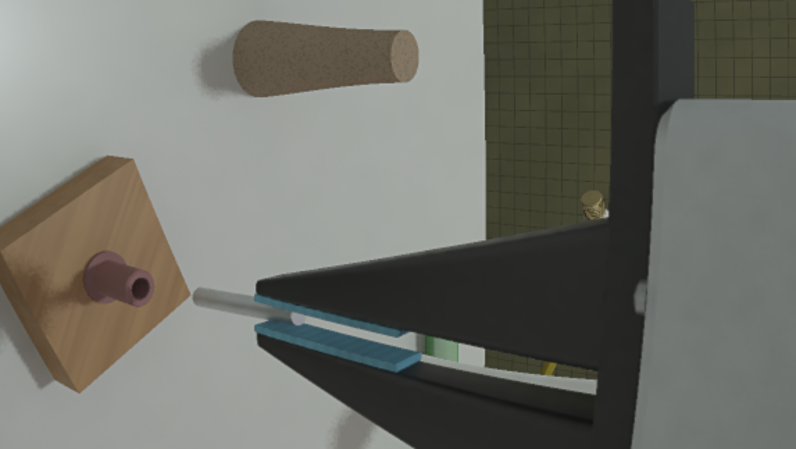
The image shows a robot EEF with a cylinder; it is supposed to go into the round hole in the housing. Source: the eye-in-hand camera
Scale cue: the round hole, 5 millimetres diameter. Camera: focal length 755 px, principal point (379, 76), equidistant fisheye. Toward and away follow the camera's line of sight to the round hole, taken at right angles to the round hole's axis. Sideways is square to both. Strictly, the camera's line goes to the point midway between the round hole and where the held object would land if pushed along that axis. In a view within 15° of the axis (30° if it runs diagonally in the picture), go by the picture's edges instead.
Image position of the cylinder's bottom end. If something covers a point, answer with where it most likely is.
(200, 296)

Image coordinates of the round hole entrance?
(141, 288)

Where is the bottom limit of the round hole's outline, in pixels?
(137, 299)

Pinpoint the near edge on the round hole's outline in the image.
(132, 286)

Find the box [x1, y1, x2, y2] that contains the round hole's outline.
[132, 277, 149, 299]

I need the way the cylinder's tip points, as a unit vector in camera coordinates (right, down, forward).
[-0.80, 0.09, 0.60]

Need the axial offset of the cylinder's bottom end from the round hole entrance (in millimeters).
15.8 mm

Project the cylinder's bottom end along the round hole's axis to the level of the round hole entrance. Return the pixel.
(153, 282)

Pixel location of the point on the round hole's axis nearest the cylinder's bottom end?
(187, 303)

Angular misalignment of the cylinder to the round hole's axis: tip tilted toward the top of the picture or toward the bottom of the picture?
Down

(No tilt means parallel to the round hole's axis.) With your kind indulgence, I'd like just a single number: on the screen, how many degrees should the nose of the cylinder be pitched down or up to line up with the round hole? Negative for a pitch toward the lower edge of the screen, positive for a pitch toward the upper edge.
+3°

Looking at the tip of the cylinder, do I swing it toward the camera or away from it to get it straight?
Toward

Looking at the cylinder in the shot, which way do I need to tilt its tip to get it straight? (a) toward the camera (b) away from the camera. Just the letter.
a

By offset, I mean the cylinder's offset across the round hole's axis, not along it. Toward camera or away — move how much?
3.0 mm toward the camera.

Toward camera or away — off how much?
3.0 mm away from the camera.
